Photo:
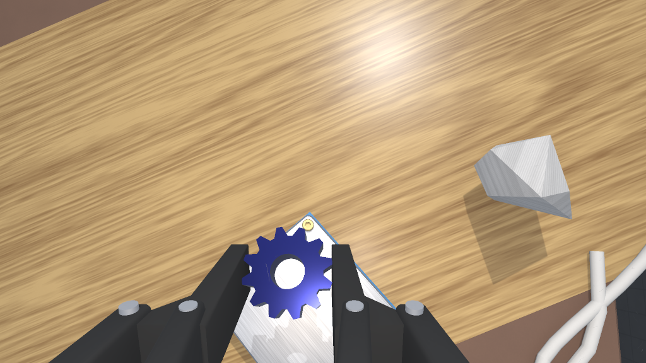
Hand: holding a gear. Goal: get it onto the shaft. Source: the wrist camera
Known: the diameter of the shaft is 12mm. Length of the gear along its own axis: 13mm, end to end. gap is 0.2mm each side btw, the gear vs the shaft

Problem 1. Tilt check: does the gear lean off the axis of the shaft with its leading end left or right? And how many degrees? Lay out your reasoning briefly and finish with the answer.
Leading end at [290, 274]
10 mm back along its center line: [288, 272]
If it were straight, that would be at [288, 273]
The difference has a component of 0.7 px left
At about 2.76 px/mm, that's 0.7 / 2.76 = 0.3 mm
Its rear end leans asin(0.3 / 10) = 2° that way, so its leading end points right
Answer: 2° right
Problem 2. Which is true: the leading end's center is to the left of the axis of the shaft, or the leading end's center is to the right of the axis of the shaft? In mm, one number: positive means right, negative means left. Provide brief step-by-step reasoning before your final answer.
Leading end at [290, 274], shaft at [302, 273]
Gap along the axis ≈ 9.2 mm
Pushed straight on, it lands at [292, 276]
Its miss has a component of 10.0 px left
Scale that way ≈ 2.42 px/mm
Offset = 10.0 / 2.42 = 4.1 mm
Answer: -4.1
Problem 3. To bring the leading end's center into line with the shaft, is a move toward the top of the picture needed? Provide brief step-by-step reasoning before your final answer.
Leading end at [290, 274], shaft at [302, 273]
Gap along the axis ≈ 9.2 mm
Pushed straight on, it lands at [292, 276]
Its miss has a component of 2.4 px toward the bottom of the picture
Scale that way ≈ 2.48 px/mm
Offset = 2.4 / 2.48 = 1.0 mm
Answer: Yes
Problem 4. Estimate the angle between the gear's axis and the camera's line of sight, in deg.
8
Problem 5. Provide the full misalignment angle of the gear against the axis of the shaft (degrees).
3
